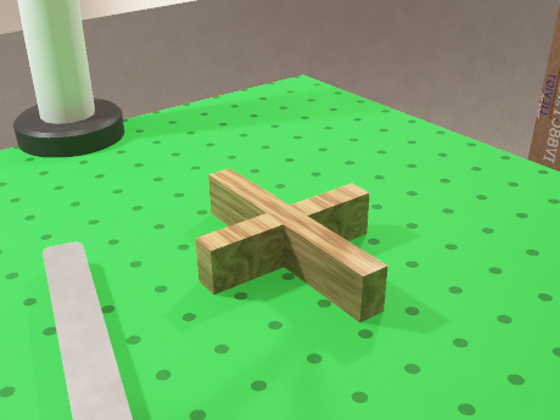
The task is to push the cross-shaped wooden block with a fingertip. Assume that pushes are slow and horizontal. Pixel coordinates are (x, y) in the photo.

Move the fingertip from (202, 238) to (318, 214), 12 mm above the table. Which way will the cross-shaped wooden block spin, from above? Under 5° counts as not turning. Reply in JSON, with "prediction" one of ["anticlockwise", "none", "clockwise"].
{"prediction": "clockwise"}
